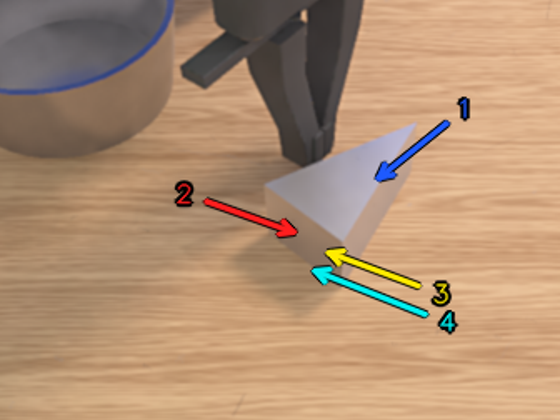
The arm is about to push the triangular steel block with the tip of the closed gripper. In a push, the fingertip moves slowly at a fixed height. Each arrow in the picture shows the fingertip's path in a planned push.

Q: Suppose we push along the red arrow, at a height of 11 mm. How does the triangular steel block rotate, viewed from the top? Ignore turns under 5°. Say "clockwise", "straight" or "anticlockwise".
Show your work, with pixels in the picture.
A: The push goes from (206, 201) to (293, 232).
In the picture, it goes mostly right.
The center of mass is at (342, 205). Projected to the push's height, it's at (341, 213).
The push's line passes below the center of mass.
Pushing right, below the center of mass, turns it counterclockwise.
Answer: anticlockwise
